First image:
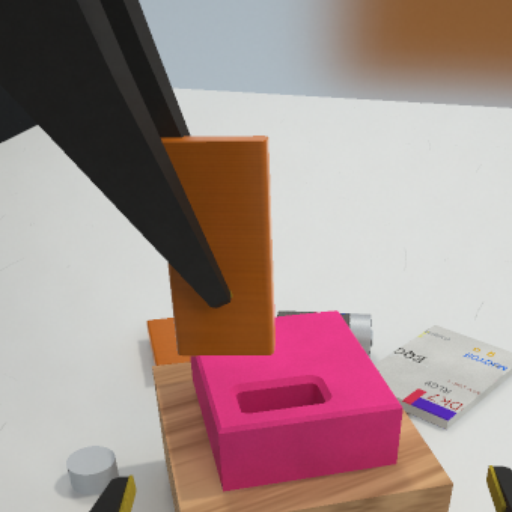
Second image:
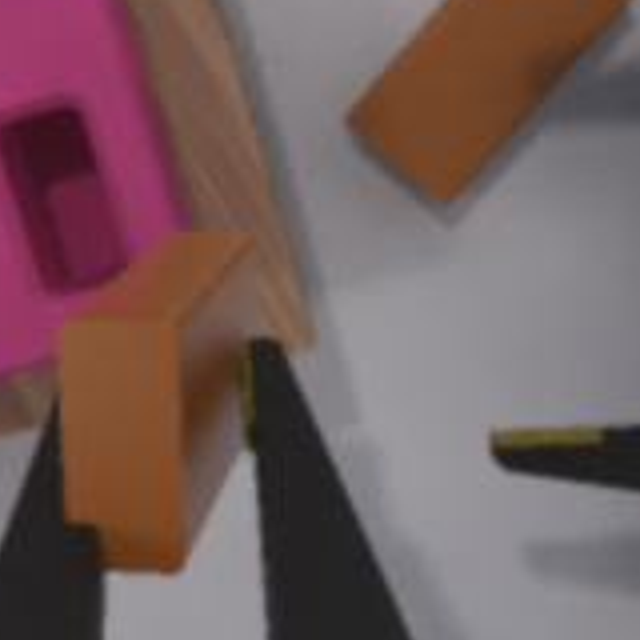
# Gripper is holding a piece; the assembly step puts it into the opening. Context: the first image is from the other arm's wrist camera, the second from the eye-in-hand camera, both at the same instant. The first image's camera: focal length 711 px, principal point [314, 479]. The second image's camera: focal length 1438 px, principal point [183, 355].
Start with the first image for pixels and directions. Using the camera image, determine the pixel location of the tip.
[227, 347]
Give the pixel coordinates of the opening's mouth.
[280, 393]
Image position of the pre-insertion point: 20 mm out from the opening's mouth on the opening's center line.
[279, 337]
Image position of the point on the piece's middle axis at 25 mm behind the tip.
[221, 254]
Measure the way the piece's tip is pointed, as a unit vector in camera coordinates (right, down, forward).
[0.01, 0.86, 0.51]
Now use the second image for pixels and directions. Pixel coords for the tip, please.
[212, 328]
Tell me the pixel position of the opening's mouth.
[61, 204]
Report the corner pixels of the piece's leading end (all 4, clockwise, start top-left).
[164, 230], [256, 231], [259, 423], [170, 420]
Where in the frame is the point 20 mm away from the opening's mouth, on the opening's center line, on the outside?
[42, 222]
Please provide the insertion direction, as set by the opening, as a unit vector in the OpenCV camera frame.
[0.05, -0.22, 0.97]
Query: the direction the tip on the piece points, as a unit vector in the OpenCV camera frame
[0.19, -0.25, 0.95]
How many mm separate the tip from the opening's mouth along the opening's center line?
29 mm
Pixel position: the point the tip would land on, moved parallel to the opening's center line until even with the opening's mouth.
[217, 288]
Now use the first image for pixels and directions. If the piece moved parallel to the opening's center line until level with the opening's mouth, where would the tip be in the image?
[233, 434]
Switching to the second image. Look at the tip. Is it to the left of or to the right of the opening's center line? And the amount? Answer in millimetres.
24 mm right
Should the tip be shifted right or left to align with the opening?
left
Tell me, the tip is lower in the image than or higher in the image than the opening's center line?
lower
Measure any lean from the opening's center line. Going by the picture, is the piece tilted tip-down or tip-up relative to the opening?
tip-up
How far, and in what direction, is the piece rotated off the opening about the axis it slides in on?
16 degrees clockwise
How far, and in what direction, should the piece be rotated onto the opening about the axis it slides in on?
16 degrees counterclockwise
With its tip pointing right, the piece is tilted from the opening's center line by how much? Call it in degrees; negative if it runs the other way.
8
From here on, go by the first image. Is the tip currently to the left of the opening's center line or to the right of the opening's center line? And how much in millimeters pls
15 mm left
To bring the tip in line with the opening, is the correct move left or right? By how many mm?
15 mm right
